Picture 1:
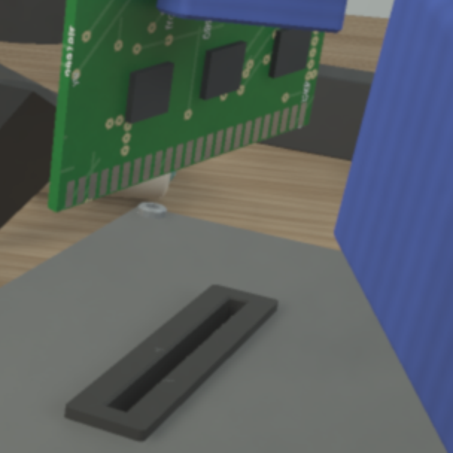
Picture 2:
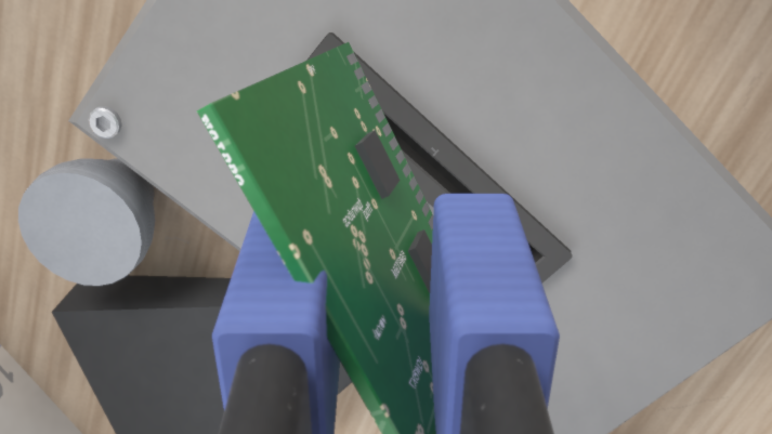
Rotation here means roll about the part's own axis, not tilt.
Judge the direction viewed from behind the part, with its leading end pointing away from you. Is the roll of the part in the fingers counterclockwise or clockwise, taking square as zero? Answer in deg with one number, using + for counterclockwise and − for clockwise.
27

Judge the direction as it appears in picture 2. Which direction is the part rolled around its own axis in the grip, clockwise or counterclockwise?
counterclockwise

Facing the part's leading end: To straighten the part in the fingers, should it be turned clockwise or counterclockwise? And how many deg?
27 degrees counterclockwise

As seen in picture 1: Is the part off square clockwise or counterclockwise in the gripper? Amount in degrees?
27 degrees counterclockwise
